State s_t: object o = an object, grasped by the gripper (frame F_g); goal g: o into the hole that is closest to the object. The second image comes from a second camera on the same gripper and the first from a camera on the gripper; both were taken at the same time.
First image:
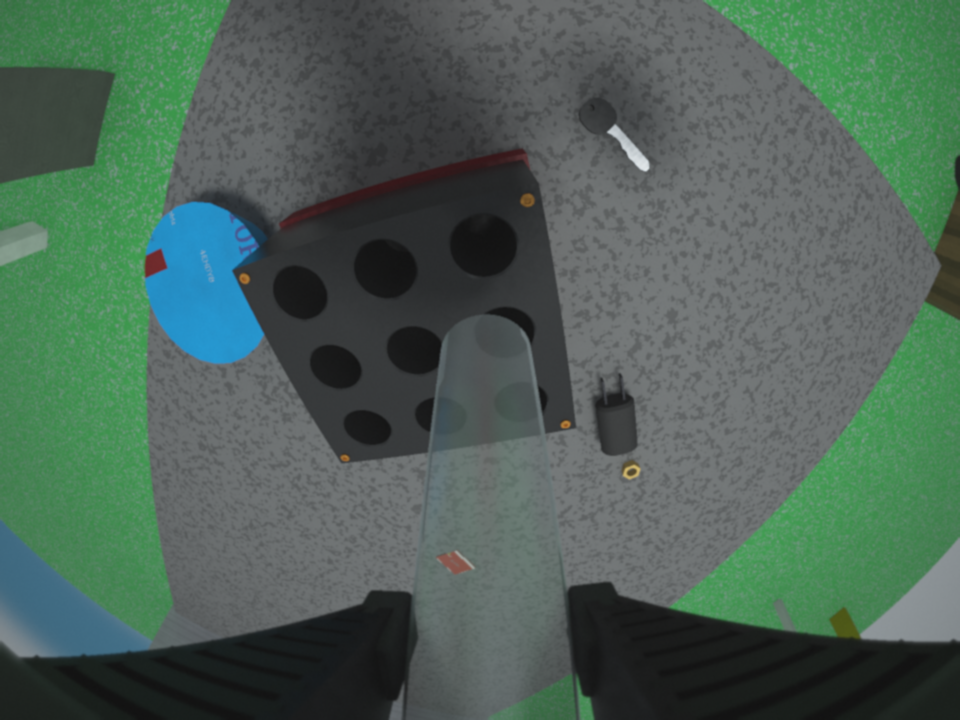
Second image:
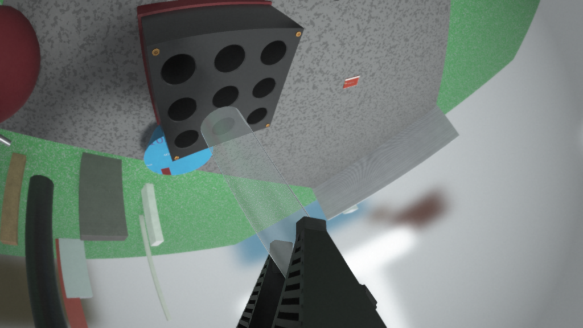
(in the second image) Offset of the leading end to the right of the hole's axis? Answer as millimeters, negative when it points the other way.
8.8

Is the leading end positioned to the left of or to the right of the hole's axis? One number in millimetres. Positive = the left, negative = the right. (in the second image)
-8.8

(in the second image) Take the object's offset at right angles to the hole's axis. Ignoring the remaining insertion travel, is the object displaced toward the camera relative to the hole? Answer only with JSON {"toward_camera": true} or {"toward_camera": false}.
{"toward_camera": false}

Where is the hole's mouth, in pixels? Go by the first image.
(483, 247)

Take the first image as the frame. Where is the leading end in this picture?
(485, 351)

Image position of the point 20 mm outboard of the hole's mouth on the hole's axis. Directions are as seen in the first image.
(484, 267)

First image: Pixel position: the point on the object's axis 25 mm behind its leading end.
(487, 411)

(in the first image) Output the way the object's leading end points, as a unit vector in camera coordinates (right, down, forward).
[0.01, -0.57, 0.82]

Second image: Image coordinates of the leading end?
(220, 121)

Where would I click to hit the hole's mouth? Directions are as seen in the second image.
(178, 70)

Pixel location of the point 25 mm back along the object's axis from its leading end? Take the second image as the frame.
(239, 154)

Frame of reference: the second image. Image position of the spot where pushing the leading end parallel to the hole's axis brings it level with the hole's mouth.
(191, 69)

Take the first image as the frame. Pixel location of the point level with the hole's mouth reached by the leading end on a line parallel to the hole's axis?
(484, 270)
